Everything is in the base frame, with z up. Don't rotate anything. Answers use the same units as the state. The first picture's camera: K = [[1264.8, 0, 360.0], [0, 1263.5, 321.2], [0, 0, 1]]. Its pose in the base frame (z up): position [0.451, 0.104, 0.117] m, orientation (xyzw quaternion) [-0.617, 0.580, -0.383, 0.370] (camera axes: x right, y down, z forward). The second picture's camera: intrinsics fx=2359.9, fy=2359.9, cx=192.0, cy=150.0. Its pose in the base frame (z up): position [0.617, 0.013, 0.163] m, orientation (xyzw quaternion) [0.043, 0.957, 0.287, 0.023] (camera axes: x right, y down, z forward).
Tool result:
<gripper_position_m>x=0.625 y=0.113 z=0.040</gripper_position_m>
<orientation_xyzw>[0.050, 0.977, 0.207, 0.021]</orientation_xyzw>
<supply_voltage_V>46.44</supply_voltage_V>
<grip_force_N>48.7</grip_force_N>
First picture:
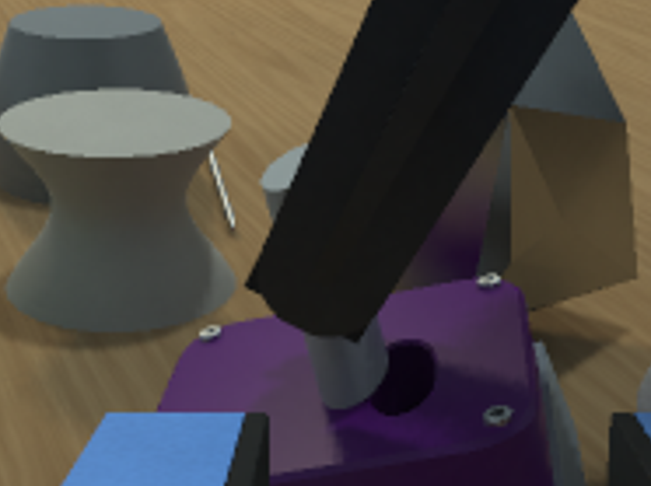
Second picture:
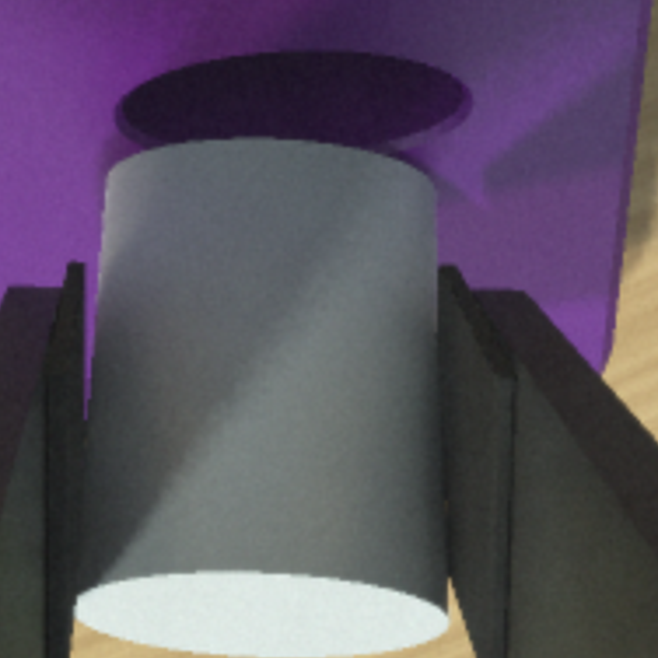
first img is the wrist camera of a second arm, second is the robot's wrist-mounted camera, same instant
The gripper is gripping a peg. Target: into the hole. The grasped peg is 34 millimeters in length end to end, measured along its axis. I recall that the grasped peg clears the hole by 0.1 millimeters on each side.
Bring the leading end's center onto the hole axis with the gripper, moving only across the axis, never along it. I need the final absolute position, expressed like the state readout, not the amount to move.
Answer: x=0.623 y=0.106 z=0.042
